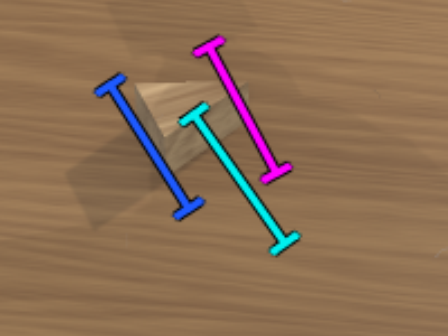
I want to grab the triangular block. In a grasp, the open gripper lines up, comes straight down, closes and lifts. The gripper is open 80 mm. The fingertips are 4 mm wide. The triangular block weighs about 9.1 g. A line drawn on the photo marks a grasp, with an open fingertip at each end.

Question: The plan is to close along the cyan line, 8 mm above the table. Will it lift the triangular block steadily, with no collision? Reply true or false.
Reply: false
